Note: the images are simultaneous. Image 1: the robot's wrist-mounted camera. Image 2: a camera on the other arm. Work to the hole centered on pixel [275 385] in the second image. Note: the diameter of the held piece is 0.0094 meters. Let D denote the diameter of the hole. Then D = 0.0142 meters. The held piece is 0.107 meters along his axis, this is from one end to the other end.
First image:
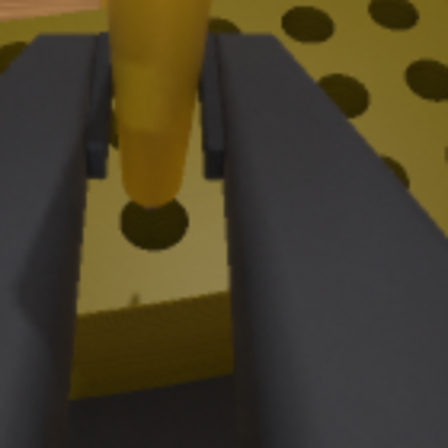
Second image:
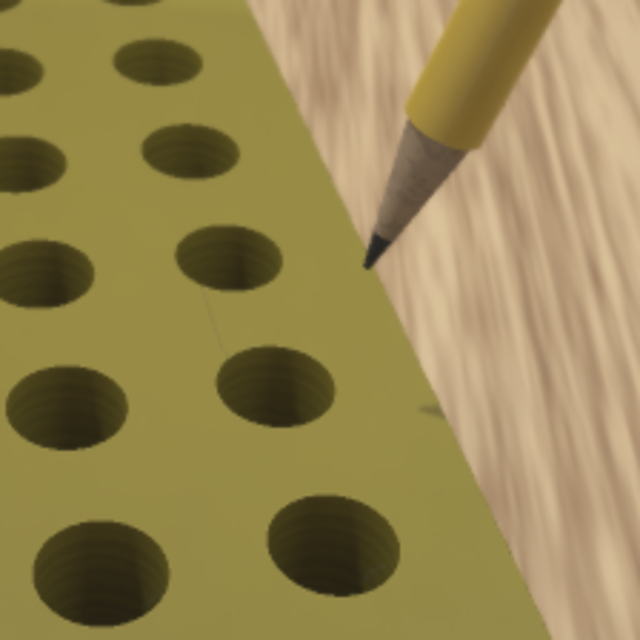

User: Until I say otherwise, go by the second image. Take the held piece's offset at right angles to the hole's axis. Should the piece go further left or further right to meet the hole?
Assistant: left
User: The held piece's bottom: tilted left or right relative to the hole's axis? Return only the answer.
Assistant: left
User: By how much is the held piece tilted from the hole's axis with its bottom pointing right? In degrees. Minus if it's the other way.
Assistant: -18
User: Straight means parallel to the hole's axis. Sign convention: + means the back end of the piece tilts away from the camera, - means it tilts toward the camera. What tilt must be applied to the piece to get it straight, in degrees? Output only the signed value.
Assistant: -3
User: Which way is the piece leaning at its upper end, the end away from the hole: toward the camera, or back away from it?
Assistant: Back away from it
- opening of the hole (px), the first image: x=153, y=221
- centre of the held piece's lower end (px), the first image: x=150, y=209
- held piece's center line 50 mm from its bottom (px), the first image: x=154, y=107
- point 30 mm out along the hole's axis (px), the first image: x=155, y=132
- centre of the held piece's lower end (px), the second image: x=366, y=266
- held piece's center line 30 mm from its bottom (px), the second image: x=483, y=50
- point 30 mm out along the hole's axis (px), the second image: x=296, y=176
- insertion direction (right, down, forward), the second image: [-0.05, 0.86, 0.51]
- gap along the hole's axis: 18.5 mm
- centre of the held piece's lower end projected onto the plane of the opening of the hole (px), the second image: x=350, y=391
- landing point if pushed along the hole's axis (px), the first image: x=150, y=258
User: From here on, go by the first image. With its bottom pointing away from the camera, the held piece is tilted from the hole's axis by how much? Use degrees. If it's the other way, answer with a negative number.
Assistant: 18
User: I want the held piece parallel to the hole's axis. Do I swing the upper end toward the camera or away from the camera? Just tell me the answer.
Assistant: away
